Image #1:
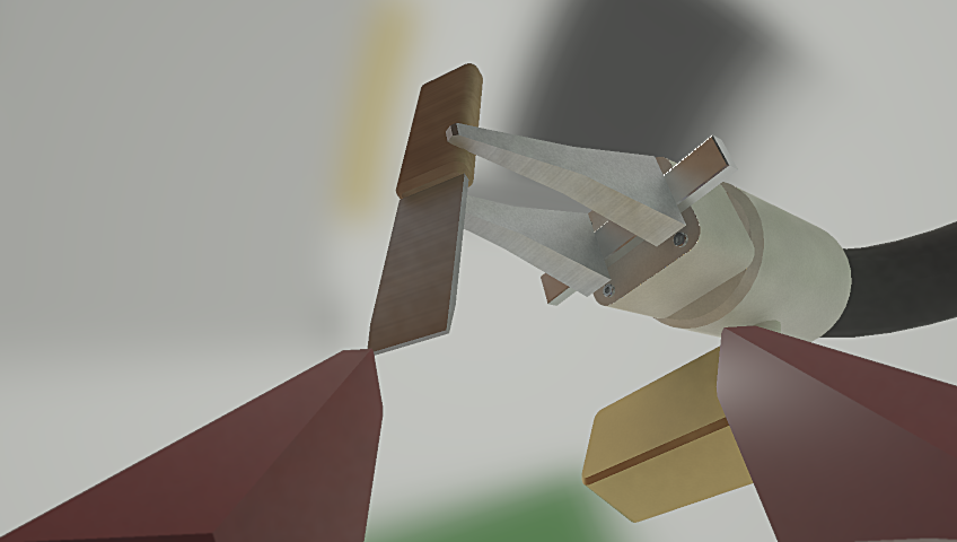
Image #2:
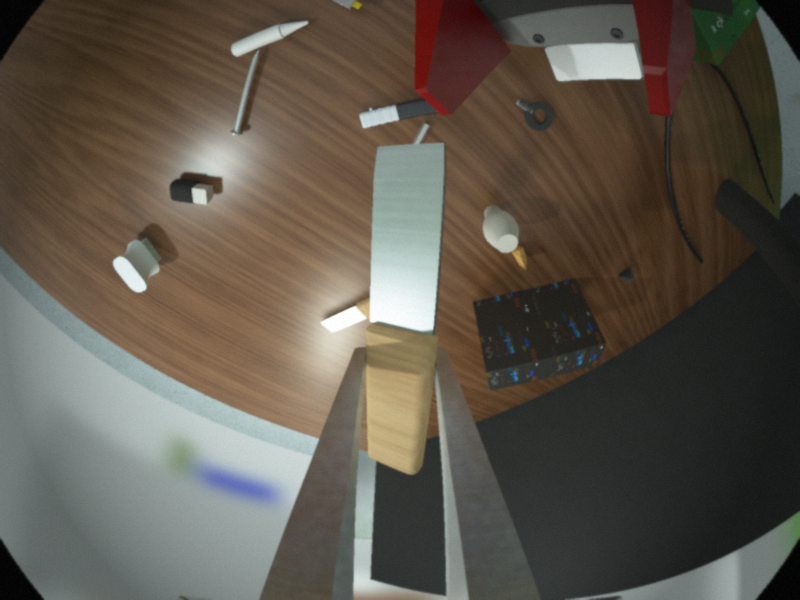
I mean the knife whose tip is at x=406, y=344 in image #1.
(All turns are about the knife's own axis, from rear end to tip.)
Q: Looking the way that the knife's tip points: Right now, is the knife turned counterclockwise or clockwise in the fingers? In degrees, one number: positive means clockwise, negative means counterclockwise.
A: -27

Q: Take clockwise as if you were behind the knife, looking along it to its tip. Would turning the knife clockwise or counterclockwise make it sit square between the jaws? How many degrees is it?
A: 27 deg clockwise

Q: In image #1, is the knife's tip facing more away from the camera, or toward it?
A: Toward
